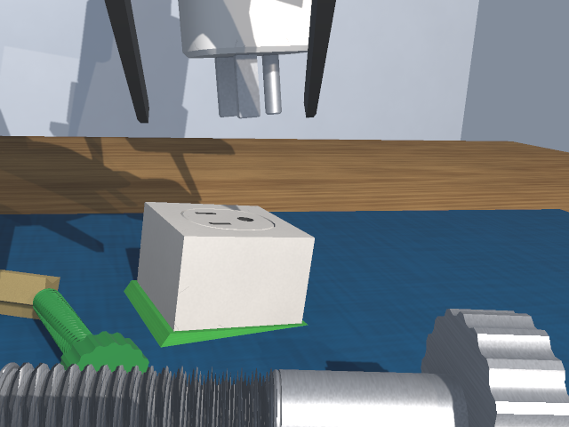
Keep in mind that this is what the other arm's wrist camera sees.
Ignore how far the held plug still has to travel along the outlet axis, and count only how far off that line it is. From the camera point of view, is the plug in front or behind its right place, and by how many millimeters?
In front, 10 mm
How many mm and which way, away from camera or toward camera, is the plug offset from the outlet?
10 mm toward the camera.
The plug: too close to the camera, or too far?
Too close
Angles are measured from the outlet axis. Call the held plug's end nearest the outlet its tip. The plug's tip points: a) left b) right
b
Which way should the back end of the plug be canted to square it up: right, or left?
It should be canted right.
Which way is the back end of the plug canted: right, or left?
It's canted left.
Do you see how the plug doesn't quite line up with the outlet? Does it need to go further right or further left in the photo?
It needs to go further left.
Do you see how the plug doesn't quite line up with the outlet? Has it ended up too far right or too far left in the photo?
It's ended up too far right.
